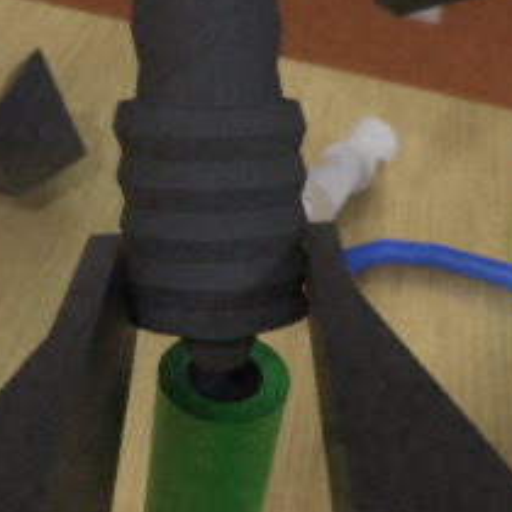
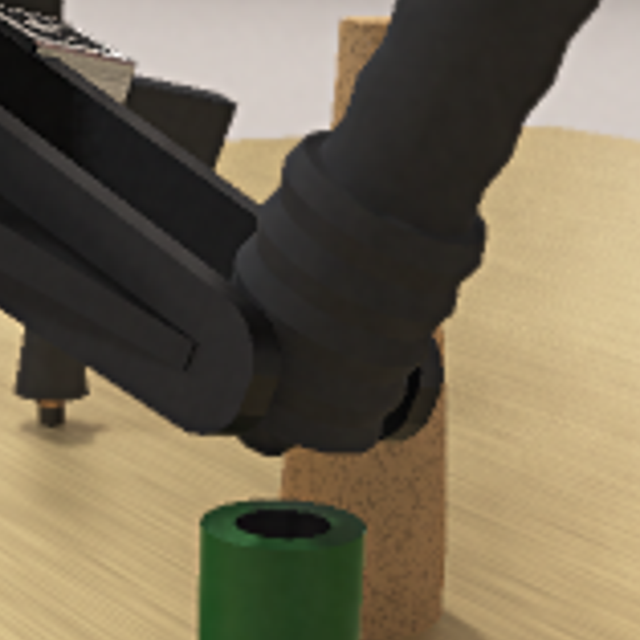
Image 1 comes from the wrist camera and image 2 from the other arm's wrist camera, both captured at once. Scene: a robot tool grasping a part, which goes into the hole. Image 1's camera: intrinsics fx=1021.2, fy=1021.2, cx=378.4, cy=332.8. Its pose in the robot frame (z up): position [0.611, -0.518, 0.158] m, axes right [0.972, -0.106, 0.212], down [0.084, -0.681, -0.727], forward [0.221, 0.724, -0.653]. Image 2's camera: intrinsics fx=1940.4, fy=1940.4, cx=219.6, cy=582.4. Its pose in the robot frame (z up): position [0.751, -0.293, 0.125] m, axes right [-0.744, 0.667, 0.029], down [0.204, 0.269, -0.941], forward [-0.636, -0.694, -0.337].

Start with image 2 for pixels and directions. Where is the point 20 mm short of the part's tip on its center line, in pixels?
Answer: (347,276)
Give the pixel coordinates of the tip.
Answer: (259,440)
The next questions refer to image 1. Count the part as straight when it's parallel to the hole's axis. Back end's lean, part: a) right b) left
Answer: b
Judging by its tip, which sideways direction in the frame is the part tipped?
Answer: Right
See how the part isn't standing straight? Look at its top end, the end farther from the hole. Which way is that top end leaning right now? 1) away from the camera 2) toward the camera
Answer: 1
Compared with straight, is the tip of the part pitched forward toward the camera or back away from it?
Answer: The tip is pitched forward toward the camera.
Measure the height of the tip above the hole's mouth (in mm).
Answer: 7.3
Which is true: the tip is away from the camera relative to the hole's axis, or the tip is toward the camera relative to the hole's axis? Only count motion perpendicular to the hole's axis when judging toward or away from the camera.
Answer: toward
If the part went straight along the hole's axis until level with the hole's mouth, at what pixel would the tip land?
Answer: (214,405)
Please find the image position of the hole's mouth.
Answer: (224,375)
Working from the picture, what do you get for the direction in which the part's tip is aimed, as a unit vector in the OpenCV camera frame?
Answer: [-0.01, 0.95, 0.30]
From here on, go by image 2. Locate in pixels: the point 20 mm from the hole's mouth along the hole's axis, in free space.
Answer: (291,328)
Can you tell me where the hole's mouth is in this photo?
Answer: (283,523)
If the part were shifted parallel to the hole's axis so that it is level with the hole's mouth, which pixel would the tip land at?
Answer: (256,508)
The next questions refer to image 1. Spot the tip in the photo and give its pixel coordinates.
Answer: (220,362)
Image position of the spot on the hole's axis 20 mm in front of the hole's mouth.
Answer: (244,251)
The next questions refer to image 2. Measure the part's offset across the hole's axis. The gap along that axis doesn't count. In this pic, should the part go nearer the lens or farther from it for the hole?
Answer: Nearer
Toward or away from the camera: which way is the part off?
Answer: Away from the camera
